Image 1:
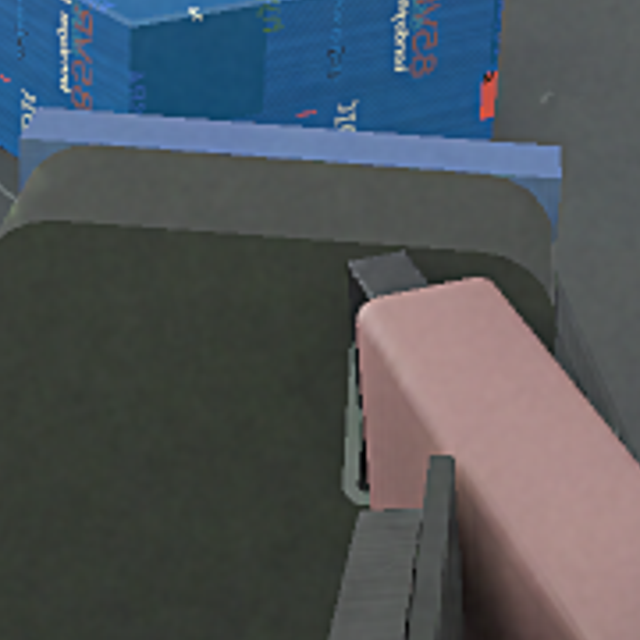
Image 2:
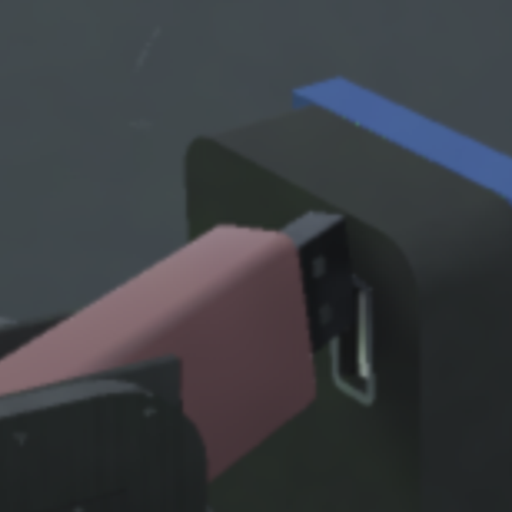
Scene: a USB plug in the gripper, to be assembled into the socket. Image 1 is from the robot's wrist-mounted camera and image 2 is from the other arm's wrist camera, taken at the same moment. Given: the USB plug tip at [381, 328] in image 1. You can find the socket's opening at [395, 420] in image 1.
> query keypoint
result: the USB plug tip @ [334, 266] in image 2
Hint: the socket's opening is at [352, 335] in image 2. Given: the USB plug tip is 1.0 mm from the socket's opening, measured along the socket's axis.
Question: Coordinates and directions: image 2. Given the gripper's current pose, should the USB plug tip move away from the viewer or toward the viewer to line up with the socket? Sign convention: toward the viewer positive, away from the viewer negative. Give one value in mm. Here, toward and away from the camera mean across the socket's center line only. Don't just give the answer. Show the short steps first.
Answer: Image 2: tip at [334, 266], socket at [352, 335]
Image 1: tip at [381, 328], socket at [395, 420]
Let g be the gap along the axis, d the offset away from image 2's camera, and s the offset downward in image 2
s ≈ -7.5 mm
In image 2 it looks -0.9 mm out along the axis: 0.85 g + 0.52 d + 0.01 s = -0.9
In image 1 it looks -1.8 mm across the axis (right is positive): -0.81 d + 0.59 s = -1.8
Solving: g = 1.0 mm, d = -3.2 mm
Answer: -3.2
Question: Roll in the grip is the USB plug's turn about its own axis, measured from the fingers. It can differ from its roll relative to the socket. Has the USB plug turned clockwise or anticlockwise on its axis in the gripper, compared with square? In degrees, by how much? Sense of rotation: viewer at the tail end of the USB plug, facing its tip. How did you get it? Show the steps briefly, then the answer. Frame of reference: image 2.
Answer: Across its tip, its midline runs from [327, 212] to [341, 318]
Square in the fingers, that would run from [327, 213] to [341, 318]
So it's rolled about 0°
Answer: 0°
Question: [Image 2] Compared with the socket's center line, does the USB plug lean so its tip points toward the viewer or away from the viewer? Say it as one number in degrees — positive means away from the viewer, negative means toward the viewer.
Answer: 17
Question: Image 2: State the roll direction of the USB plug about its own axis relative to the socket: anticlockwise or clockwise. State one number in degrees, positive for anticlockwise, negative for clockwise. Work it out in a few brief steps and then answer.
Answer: Across its tip, its midline runs from [327, 212] to [341, 318]
Matched to the socket, that would run from [333, 214] to [335, 317]
So it's rolled about 7° anticlockwise
Answer: 7
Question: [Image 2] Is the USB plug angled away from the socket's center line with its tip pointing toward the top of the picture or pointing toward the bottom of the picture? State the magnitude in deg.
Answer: 11° up
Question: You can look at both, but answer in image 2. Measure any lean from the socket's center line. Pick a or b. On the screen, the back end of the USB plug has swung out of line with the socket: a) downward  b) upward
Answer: a
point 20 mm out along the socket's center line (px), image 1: [378, 565]
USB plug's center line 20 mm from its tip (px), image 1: [469, 461]
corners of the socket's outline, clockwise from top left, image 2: [336, 274], [365, 291], [367, 396], [338, 378]
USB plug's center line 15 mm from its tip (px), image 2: [250, 325]
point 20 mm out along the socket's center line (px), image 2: [189, 398]
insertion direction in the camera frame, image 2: [0.74, -0.25, 0.62]
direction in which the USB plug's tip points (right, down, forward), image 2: [0.46, -0.33, 0.82]
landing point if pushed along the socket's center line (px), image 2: [342, 263]
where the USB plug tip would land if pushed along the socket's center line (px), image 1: [381, 322]
